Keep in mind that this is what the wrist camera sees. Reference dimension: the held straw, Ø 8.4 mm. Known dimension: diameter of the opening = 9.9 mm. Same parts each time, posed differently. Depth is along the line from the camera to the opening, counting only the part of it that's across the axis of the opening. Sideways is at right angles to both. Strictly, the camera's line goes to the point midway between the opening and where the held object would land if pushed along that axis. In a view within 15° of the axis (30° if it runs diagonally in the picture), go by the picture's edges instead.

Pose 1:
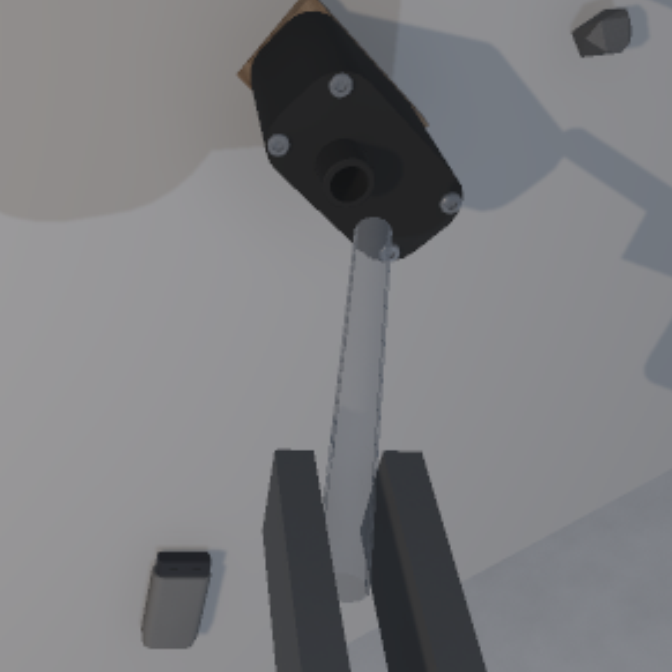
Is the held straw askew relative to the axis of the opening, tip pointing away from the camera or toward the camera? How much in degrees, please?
toward, 1 degree
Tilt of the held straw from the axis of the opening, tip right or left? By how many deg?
right, 15 degrees
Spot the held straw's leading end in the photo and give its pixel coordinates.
(373, 232)

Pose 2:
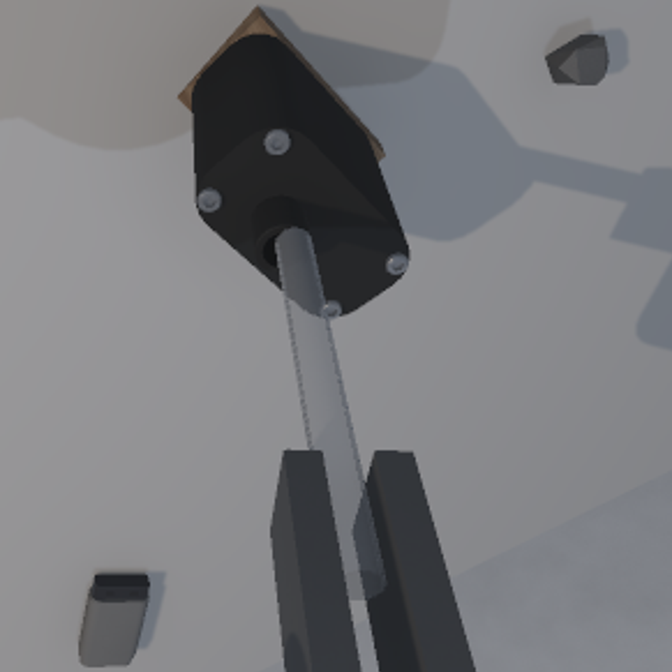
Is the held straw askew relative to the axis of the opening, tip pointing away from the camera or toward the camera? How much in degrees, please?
0 degrees
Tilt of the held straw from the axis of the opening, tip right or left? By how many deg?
0 degrees
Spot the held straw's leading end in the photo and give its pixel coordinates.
(293, 243)

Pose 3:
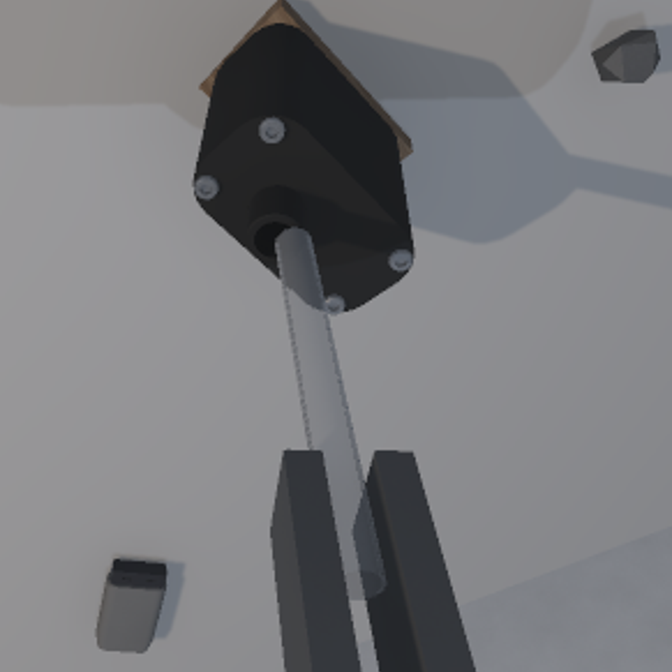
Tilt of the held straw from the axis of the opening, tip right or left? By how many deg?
left, 7 degrees
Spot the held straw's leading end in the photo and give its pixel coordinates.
(293, 243)

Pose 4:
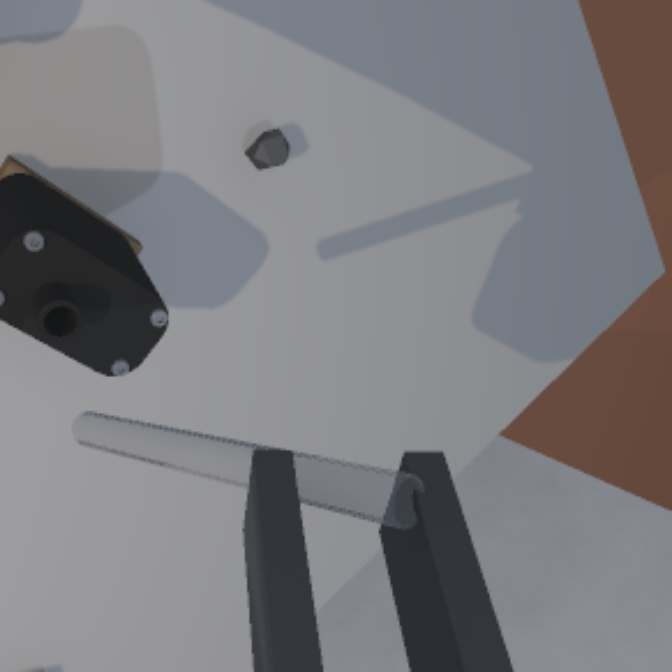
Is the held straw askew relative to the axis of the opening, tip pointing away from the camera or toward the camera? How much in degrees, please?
away, 17 degrees
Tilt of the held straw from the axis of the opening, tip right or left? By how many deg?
left, 28 degrees
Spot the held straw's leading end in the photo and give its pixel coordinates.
(86, 428)

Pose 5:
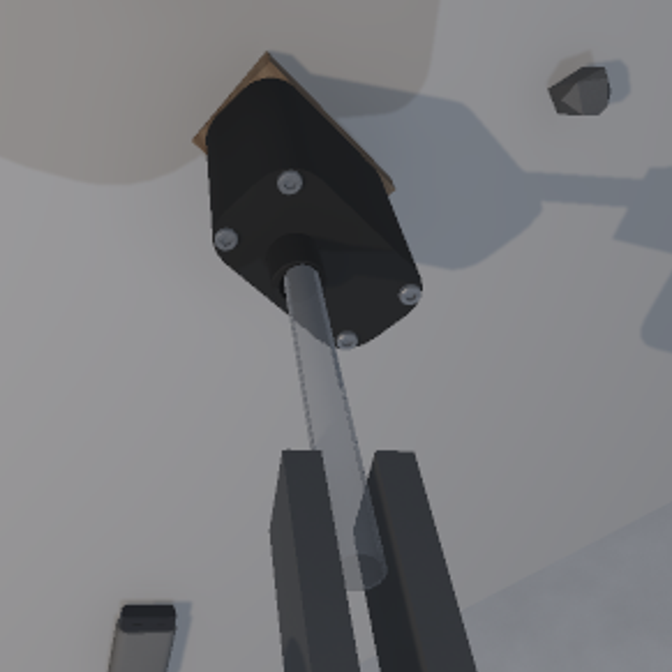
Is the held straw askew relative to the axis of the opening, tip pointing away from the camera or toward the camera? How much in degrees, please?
away, 7 degrees
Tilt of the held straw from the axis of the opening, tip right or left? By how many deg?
0 degrees
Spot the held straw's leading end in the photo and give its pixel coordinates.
(301, 280)

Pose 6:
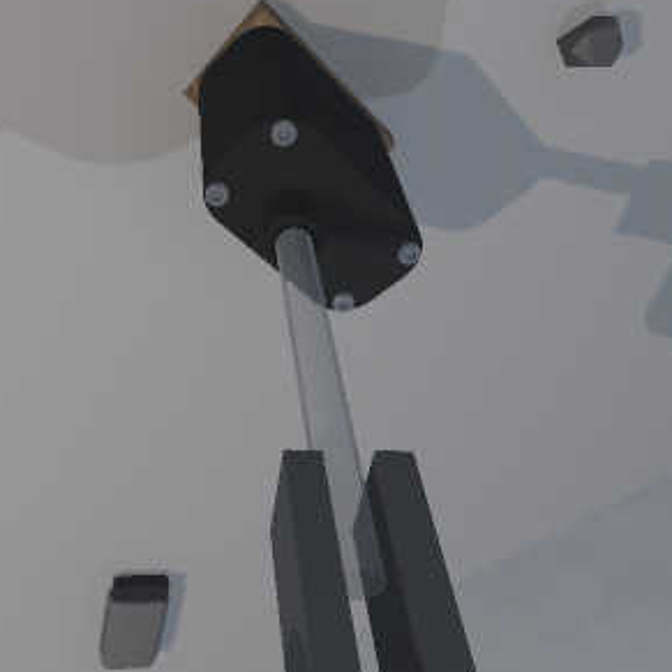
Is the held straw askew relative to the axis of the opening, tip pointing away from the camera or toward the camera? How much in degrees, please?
0 degrees
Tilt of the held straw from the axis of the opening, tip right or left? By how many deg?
0 degrees
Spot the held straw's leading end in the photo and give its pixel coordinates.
(293, 243)

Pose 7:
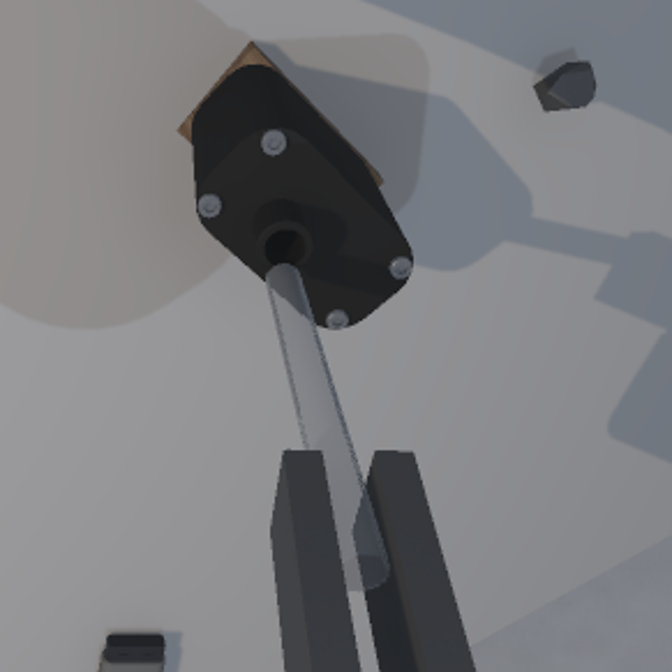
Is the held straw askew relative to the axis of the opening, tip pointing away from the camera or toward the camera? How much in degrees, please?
0 degrees
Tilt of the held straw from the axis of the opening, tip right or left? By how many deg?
left, 1 degree
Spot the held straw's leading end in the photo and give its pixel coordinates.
(282, 279)

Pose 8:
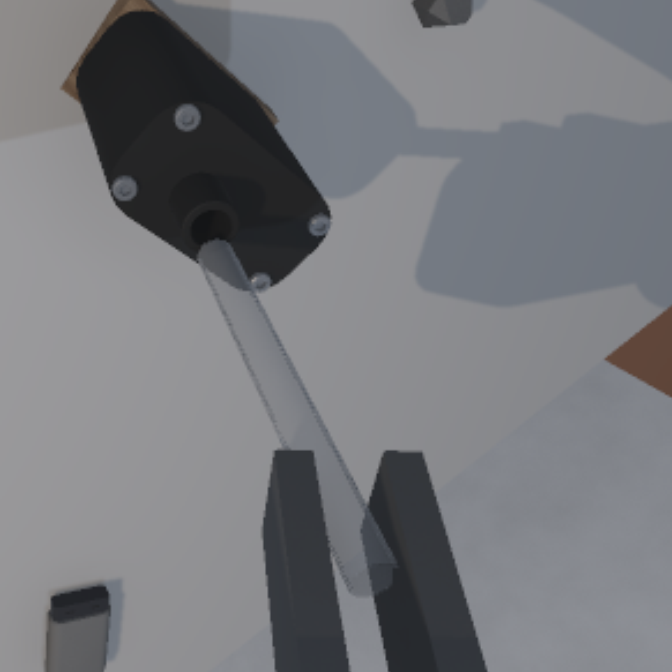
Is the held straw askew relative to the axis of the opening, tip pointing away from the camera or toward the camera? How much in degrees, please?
away, 2 degrees
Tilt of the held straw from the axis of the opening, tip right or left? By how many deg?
left, 1 degree
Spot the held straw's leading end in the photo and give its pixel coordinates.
(215, 255)
